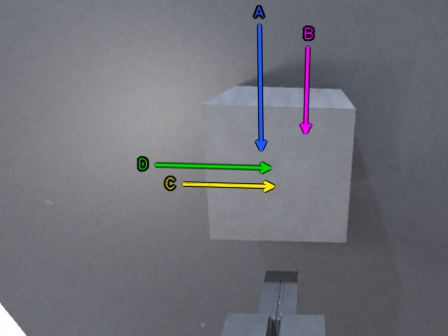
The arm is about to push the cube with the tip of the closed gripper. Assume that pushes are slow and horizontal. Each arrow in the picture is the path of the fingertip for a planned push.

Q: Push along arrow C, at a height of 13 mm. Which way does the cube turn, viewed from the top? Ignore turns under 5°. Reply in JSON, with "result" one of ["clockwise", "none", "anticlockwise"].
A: {"result": "anticlockwise"}

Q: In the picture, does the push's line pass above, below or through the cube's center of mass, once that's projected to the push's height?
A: Below it

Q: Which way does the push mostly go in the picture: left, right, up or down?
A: right
